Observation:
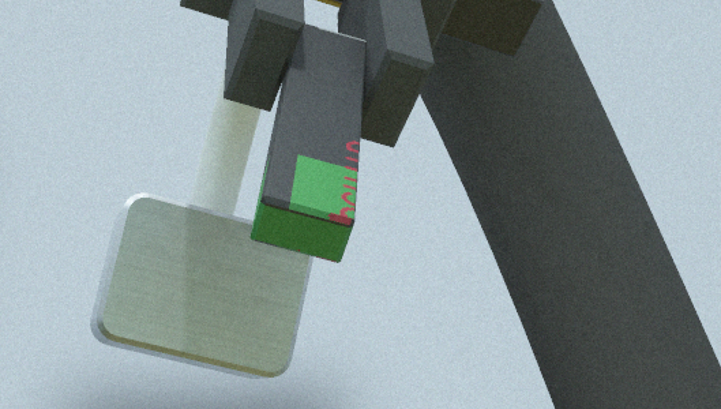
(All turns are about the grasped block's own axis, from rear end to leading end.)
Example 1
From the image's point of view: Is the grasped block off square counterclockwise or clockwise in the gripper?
counterclockwise
